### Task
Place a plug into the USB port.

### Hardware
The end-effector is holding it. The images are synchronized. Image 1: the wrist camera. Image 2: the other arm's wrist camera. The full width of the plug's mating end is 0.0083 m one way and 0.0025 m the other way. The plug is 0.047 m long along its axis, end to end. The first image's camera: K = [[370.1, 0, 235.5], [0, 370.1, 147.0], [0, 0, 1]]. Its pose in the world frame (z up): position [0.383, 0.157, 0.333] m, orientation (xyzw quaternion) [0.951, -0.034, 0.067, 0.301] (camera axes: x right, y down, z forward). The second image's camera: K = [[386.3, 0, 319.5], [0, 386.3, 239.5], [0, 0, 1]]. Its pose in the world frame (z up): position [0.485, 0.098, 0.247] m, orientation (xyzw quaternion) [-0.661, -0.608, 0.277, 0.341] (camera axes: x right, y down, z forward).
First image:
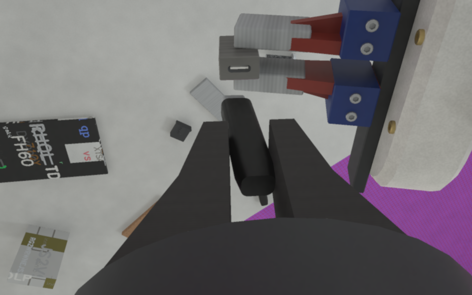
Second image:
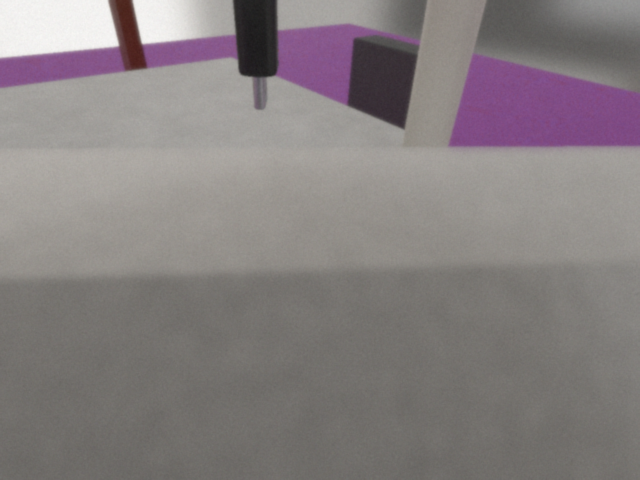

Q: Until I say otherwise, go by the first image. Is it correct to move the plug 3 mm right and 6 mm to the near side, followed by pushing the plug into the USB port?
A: No. Swing the plug's rear end 6° left, pivoting on its tip. Turn it 5° counterclockwise, as seen from its rear end. Then make that move, and guide it straight in.

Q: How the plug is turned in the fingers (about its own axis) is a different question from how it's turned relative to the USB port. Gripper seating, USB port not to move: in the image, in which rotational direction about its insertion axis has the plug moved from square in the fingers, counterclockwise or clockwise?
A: Clockwise

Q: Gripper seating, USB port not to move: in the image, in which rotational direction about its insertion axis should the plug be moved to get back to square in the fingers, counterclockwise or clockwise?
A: Counterclockwise

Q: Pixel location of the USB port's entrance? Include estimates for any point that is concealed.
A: [239, 68]

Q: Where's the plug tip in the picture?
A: [233, 98]

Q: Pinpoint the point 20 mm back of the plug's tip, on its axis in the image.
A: [241, 128]

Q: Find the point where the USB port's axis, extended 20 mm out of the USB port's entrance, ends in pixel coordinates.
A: [241, 94]

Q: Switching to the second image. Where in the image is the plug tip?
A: [261, 104]

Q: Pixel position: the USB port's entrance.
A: [288, 157]

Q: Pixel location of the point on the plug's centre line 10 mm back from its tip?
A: [258, 55]

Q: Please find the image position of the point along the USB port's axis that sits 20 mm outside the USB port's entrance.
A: [287, 64]

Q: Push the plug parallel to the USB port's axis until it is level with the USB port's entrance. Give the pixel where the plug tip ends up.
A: [263, 154]

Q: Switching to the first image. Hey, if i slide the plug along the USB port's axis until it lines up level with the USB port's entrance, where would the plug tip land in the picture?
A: [232, 83]

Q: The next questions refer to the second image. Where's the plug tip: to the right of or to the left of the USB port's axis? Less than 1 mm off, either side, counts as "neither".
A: left

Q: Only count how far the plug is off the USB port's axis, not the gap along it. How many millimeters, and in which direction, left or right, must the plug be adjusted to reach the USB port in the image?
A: 6 mm, right
